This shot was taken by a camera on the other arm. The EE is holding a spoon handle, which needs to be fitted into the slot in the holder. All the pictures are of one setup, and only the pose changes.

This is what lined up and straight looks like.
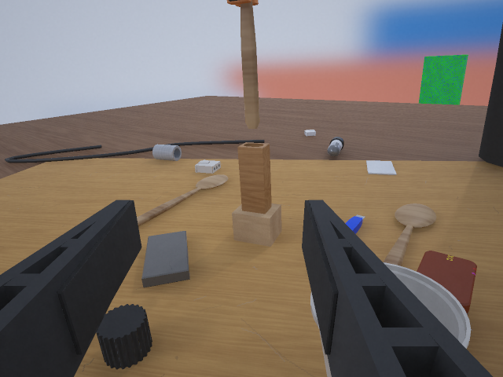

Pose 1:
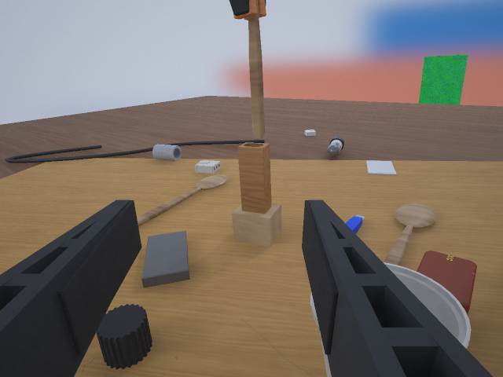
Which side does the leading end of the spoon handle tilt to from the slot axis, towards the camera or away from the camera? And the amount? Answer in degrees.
0°
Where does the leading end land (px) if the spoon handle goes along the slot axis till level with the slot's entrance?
(259,144)
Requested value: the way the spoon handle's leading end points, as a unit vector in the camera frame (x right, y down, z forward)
[0.05, 0.93, 0.35]

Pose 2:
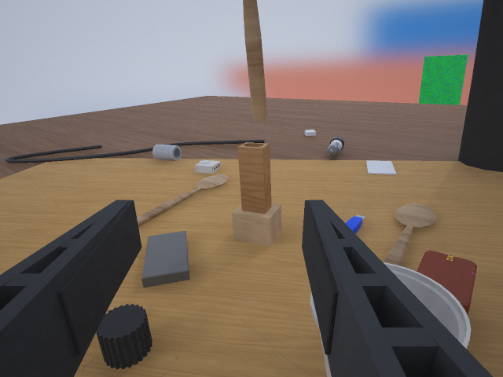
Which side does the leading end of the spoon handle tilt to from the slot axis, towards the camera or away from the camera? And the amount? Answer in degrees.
Away, 4°
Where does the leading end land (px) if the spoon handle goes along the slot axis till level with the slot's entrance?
(261,145)
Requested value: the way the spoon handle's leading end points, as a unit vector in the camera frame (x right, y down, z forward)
[0.09, 0.90, 0.42]

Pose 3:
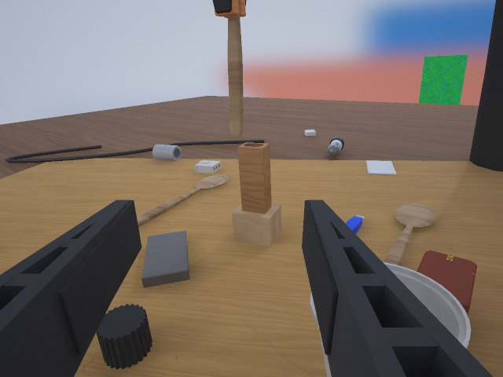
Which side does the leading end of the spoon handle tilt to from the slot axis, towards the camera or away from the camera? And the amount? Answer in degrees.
Away, 1°
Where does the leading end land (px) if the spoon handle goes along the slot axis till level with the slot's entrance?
(237,144)
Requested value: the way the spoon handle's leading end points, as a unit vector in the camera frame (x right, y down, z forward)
[0.00, 0.93, 0.37]

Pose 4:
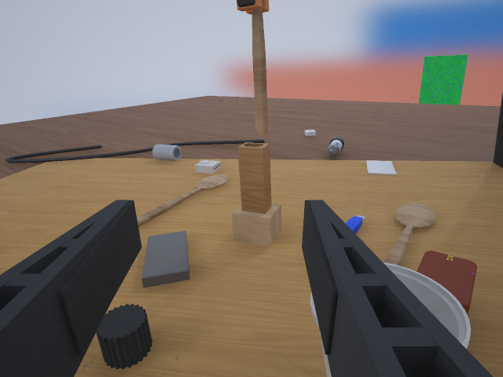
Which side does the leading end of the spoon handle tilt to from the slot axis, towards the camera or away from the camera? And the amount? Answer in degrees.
0°
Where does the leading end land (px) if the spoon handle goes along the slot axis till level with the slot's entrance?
(262,145)
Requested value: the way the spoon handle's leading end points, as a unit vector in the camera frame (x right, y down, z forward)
[0.05, 0.93, 0.35]

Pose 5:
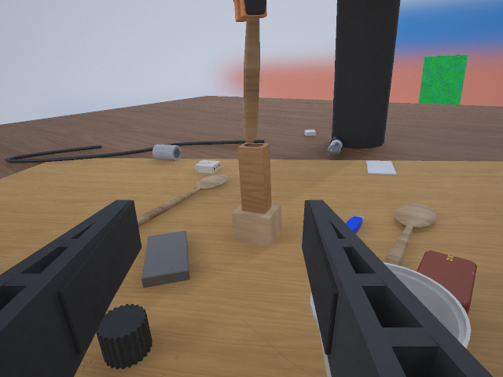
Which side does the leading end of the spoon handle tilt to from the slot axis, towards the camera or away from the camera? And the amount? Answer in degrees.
Away, 11°
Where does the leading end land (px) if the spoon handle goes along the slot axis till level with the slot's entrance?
(250,144)
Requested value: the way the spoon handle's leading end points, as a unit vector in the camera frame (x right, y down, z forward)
[-0.03, 0.85, 0.53]

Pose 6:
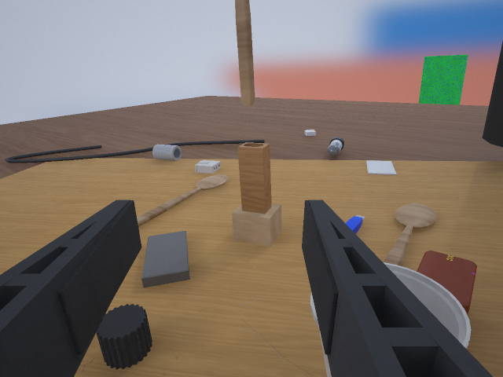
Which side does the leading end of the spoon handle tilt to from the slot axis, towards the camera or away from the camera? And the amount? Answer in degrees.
Away, 2°
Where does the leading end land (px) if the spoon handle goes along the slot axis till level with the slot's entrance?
(250,146)
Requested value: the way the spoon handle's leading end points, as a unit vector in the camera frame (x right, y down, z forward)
[0.05, 0.92, 0.39]

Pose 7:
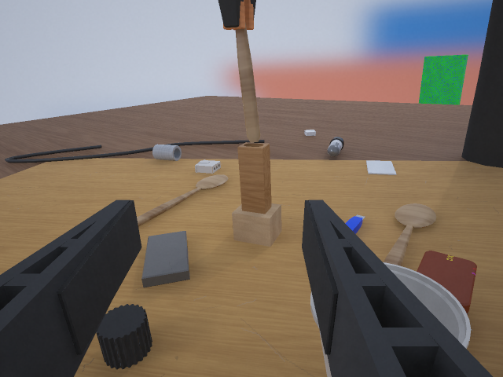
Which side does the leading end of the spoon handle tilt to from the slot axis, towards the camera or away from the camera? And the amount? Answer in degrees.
Towards, 9°
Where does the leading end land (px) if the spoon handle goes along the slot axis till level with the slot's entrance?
(254,143)
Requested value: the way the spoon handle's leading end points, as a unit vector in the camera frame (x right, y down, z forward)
[0.12, 0.97, 0.20]
